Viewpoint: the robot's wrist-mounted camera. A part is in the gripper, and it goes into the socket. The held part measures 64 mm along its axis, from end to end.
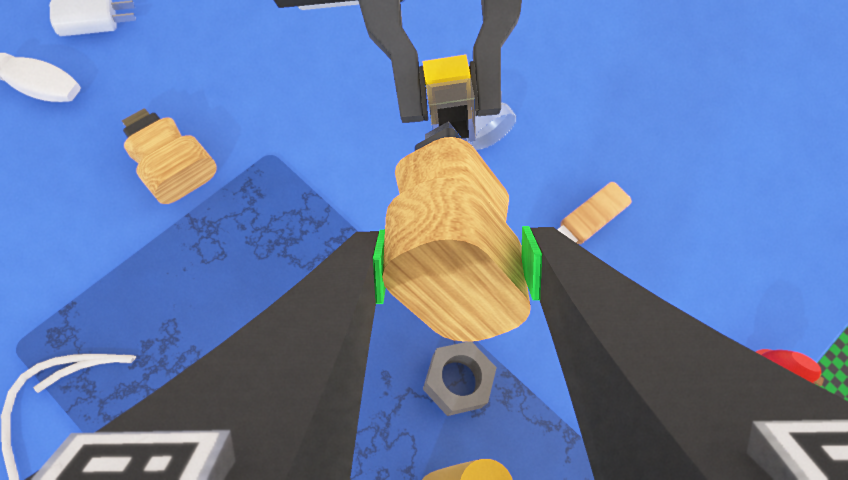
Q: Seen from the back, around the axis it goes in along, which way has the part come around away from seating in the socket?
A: Counterclockwise
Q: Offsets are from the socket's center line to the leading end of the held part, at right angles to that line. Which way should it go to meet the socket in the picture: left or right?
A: Right
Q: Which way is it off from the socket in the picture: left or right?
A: Left
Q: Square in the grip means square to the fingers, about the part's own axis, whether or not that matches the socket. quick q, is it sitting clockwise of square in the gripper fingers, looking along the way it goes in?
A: no
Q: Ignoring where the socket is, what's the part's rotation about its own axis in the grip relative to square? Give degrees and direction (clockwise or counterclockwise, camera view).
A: 32° counterclockwise
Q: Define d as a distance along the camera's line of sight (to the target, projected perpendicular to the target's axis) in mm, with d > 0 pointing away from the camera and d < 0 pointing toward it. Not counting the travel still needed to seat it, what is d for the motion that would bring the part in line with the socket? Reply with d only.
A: 19.9
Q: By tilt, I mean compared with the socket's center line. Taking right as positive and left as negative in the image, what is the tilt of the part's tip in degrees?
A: 4°
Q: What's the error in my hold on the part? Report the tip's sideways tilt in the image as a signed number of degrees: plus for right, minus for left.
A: 4°
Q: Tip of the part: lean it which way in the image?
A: Left
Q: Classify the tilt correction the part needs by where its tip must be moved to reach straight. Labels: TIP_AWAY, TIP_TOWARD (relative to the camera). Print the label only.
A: TIP_TOWARD
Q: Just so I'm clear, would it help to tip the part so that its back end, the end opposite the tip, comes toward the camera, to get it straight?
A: No
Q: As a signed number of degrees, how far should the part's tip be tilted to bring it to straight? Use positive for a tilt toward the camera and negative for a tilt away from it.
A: +15°
